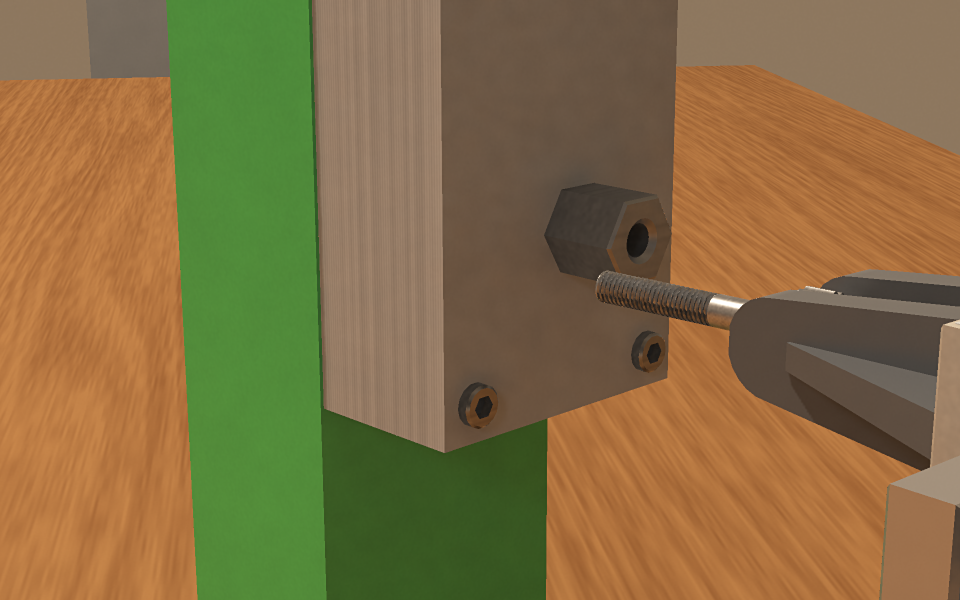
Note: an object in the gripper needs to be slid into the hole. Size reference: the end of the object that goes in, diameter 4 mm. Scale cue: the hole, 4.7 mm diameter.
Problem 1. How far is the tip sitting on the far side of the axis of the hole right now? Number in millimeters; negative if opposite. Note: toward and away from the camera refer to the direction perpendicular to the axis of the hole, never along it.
-19.9

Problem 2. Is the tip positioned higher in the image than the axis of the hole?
No

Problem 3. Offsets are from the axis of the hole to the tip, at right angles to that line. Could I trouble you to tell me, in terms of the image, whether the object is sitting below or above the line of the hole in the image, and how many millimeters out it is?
Below, 6.6 mm

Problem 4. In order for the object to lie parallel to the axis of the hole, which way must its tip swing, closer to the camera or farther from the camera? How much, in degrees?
Farther, 4°

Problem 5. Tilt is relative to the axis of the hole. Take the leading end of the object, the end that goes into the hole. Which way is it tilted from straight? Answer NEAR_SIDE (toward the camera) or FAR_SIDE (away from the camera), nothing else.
NEAR_SIDE
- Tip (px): (604, 286)
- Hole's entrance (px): (641, 241)
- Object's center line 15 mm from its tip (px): (708, 308)
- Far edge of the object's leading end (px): (614, 288)
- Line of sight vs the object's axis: 54°
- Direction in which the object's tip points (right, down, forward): [-0.74, -0.18, 0.65]
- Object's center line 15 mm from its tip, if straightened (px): (702, 310)
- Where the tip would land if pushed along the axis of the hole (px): (532, 268)
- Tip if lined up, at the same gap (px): (713, 256)
